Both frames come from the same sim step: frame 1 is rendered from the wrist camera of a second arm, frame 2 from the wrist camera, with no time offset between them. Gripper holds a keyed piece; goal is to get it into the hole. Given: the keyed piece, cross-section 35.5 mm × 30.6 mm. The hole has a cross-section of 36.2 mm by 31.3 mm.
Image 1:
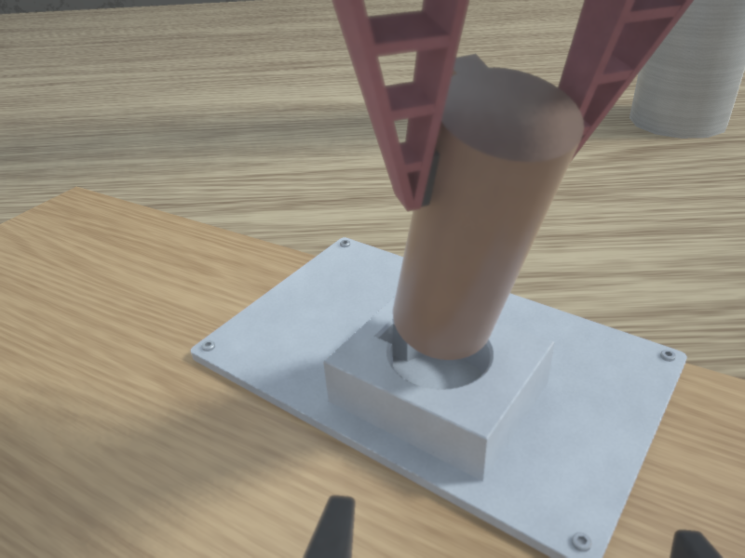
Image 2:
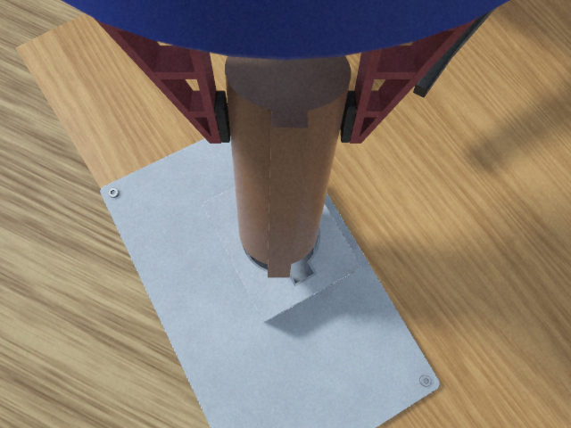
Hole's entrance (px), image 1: (439, 350)
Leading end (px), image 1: (442, 315)
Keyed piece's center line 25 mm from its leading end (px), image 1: (459, 264)
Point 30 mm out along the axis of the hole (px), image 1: (441, 272)
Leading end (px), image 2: (278, 230)
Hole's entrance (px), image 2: (280, 234)
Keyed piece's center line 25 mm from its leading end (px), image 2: (280, 191)
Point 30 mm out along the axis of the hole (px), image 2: (283, 217)
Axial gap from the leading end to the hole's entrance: 13 mm
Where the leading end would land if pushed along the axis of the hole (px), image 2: (277, 236)
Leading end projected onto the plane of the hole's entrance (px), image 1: (442, 347)
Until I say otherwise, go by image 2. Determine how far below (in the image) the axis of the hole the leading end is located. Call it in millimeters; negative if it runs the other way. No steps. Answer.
1
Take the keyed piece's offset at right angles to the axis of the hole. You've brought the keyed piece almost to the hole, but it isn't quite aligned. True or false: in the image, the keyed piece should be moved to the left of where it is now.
False
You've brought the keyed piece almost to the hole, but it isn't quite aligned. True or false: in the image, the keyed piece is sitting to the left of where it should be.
True
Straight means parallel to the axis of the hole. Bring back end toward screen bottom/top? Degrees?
Toward screen bottom, 19°
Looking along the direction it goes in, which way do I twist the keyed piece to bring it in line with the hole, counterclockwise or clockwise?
Twist it 29° counterclockwise.
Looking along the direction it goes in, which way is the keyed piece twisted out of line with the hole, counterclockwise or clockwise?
It's twisted 29° clockwise out of line.
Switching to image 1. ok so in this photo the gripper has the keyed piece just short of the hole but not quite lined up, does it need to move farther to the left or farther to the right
farther to the left
